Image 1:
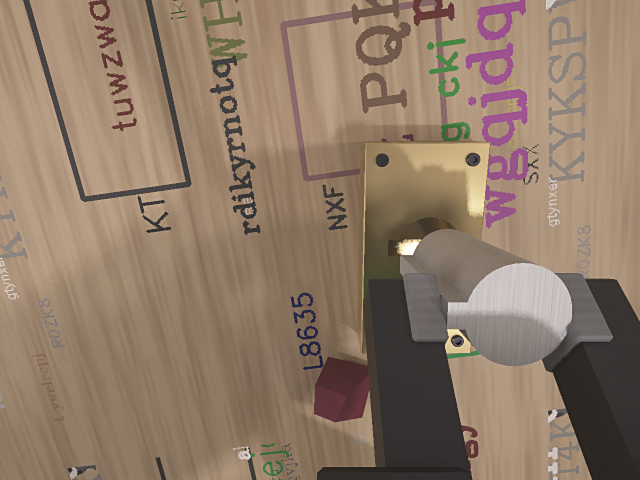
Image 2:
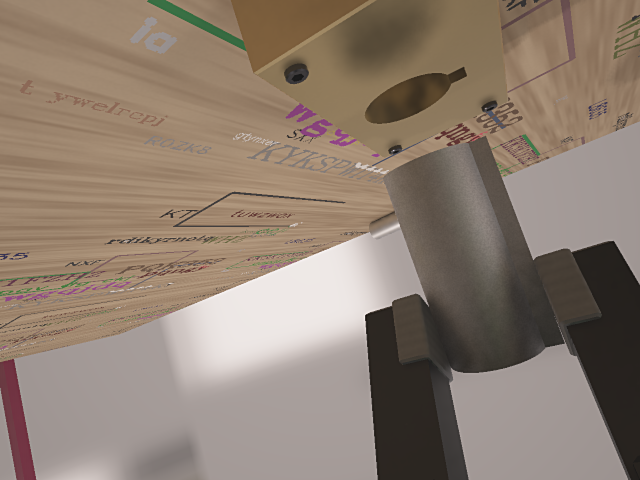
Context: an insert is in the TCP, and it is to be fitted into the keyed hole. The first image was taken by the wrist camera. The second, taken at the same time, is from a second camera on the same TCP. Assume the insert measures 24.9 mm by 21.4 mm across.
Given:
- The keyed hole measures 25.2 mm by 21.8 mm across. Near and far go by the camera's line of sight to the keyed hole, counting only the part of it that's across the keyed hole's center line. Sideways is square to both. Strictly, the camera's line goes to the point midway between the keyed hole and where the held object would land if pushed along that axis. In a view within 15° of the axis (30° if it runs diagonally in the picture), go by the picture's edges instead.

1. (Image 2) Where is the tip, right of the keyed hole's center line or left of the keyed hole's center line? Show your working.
Tip at (425, 162), keyed hole at (407, 100)
Gap along the axis ≈ 16.2 mm
Pushed straight in, it lands at (403, 102)
Its miss has a component of 4.2 px left
Scale that way ≈ 4.3 px/mm
Offset = 4.2 / 4.3 = 1.0 mm
Final answer: Left

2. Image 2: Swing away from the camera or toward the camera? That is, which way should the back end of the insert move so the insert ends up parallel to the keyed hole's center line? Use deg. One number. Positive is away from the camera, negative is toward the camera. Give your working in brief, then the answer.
If it were straight, the insert would be seen about 76° from end-on
It's seen about 81° from end-on
Its back end leans 81 - 76 = 5° away from the camera, so its tip points toward the camera
Final answer: -5
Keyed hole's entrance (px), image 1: (429, 248)
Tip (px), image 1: (445, 263)
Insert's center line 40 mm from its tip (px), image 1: (502, 304)
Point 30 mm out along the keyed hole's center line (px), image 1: (456, 277)
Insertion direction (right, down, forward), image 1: [0.00, -0.26, 0.97]
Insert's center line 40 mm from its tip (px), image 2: (485, 323)
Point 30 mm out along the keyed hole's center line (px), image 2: (450, 215)
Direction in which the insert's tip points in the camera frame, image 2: [-0.32, -0.94, 0.07]
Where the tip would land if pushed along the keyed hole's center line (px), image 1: (432, 248)

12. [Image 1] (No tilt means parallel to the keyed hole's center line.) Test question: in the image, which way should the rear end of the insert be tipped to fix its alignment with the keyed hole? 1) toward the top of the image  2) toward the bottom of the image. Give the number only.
2

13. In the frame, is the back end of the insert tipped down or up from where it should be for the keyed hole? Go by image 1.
up

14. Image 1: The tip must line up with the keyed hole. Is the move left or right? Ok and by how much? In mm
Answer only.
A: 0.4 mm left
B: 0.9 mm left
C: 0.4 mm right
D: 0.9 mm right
B

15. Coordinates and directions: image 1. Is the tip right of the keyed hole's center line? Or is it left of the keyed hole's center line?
Right
